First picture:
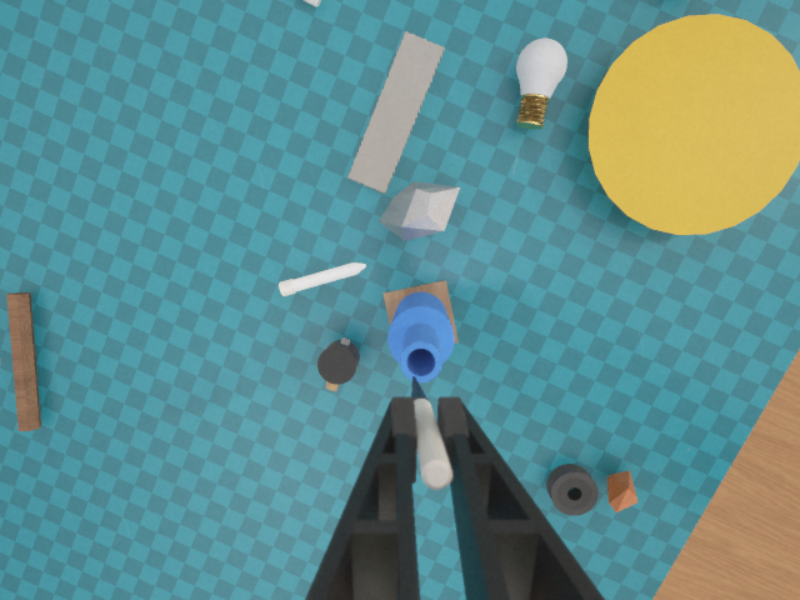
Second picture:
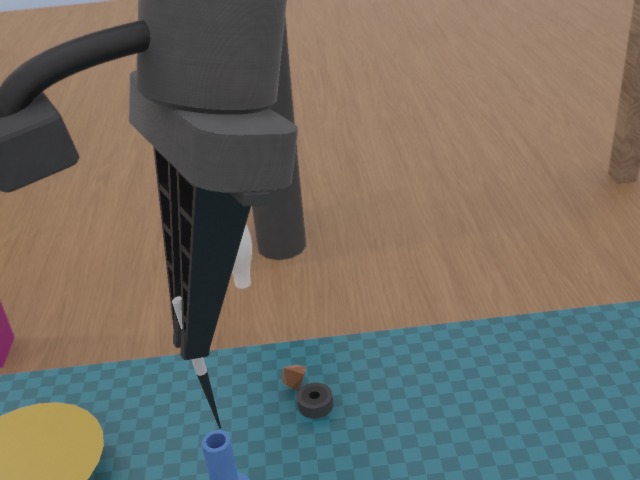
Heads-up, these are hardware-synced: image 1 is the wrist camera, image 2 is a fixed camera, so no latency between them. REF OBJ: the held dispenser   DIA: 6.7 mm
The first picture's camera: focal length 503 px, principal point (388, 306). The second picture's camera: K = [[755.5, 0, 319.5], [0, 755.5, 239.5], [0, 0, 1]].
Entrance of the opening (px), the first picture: (421, 362)
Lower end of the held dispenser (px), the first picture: (413, 377)
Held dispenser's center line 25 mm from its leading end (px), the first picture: (417, 392)
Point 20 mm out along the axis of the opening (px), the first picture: (421, 374)
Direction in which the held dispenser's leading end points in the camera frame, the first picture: [0.00, -0.07, 1.00]
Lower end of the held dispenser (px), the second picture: (220, 428)
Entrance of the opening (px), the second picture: (215, 440)
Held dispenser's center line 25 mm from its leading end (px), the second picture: (210, 399)
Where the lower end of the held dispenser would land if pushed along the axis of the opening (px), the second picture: (223, 441)
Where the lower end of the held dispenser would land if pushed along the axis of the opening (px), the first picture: (414, 370)
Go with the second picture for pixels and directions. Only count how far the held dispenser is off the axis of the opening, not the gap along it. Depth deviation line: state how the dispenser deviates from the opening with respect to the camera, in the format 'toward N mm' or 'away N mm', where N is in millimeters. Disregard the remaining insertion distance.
toward 2 mm
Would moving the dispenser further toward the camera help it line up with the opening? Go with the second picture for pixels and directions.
No
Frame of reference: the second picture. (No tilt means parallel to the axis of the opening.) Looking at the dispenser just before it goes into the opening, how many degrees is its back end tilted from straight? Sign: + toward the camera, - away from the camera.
-2.6°
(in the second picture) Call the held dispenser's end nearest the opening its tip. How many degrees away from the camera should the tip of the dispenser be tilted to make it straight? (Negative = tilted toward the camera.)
2.6°
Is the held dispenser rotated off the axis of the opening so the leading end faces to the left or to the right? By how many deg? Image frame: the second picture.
4.7° right
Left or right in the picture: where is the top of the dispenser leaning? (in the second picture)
Left
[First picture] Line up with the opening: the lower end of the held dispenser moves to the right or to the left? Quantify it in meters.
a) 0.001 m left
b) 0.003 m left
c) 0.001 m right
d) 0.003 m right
d
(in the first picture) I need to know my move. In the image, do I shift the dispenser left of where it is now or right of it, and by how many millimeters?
Right of it, 3 mm
